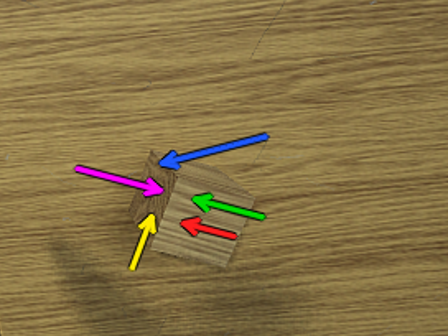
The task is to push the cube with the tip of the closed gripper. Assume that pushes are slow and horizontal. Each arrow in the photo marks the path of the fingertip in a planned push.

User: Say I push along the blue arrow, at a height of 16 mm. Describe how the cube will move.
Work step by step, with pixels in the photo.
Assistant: The push goes from (265, 136) to (162, 163).
In the photo, it goes mostly left.
The center of mass is at (185, 205).
The push's line passes above the center of mass.
Pushing left, above the center of mass, turns it counterclockwise.
Answer: It slides, and turns counterclockwise by about 15° (seen from above).
